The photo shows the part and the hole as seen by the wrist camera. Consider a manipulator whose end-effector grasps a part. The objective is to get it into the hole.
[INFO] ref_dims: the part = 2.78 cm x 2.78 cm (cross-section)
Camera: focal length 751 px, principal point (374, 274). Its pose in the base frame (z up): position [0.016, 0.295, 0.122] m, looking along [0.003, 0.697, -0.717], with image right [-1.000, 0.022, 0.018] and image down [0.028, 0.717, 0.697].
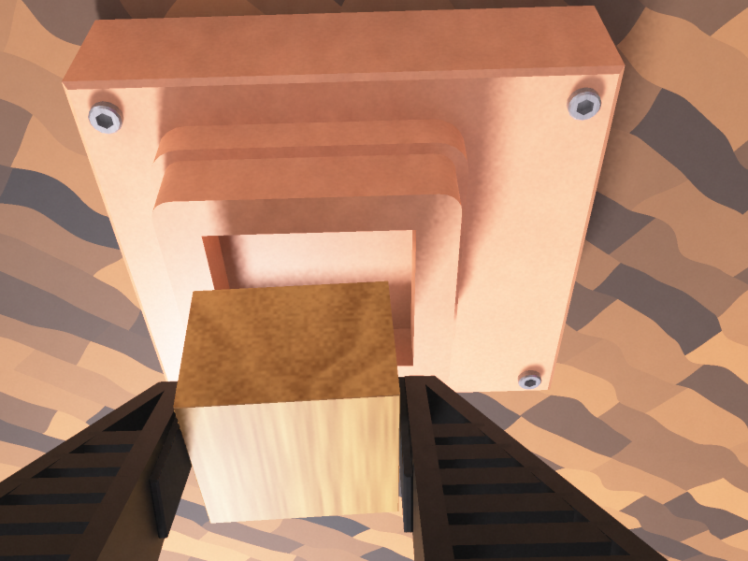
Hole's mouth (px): (316, 306)
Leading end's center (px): (299, 350)
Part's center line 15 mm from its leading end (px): (297, 430)
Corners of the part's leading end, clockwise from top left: (193, 290), (388, 280), (388, 400), (222, 409)
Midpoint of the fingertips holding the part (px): (298, 404)
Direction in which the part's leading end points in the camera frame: [-0.06, -0.68, 0.73]
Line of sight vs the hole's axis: 47°
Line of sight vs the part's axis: 48°
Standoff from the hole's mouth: 8.5 mm
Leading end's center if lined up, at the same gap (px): (314, 346)
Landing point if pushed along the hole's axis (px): (301, 310)
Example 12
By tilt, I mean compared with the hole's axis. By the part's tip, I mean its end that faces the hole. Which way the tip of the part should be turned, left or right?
It should be turned to the right.
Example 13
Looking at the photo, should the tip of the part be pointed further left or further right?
It should be pointed further right.
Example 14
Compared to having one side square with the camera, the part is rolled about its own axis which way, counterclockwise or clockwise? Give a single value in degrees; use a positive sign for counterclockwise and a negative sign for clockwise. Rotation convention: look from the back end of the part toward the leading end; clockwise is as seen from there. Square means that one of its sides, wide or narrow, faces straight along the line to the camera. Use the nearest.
5
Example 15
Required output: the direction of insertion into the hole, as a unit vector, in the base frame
[0.00, 0.00, -1.00]
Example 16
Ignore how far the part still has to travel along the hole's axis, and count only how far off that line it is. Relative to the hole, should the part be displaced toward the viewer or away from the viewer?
Toward the viewer
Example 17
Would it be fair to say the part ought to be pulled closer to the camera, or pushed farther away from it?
pulled
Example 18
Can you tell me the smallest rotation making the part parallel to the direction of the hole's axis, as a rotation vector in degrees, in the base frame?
[-1, 2, 0]
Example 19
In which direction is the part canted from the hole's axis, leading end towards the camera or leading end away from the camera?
Away
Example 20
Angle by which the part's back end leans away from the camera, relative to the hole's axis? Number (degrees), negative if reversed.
-2
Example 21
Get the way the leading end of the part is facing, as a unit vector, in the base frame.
[0.04, 0.02, -1.00]
